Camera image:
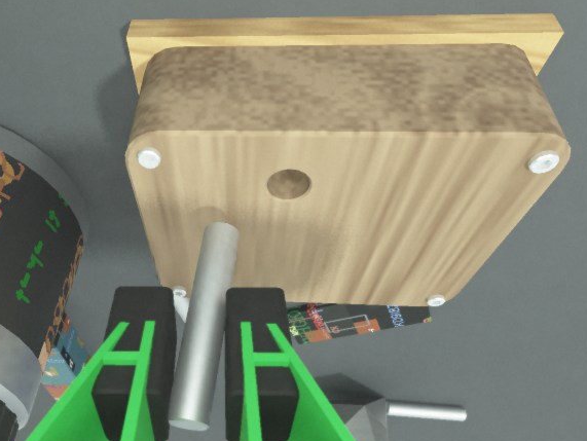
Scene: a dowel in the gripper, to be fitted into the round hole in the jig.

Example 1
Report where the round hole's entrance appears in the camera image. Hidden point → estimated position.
[288, 186]
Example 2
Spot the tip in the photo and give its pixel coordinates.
[222, 231]
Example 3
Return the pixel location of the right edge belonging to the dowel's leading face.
[239, 233]
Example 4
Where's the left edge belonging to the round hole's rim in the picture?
[266, 186]
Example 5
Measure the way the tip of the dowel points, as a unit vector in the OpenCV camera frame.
[0.16, -0.88, 0.46]
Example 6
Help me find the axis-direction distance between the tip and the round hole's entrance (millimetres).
5.8 mm
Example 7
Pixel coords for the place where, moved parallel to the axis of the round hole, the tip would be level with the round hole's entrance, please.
[223, 211]
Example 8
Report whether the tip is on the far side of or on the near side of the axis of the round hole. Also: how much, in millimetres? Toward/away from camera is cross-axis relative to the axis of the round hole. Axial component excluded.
Far side, 7.8 mm
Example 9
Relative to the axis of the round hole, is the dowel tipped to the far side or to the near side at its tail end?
Far side
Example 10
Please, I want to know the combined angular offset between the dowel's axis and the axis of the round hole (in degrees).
5.8°
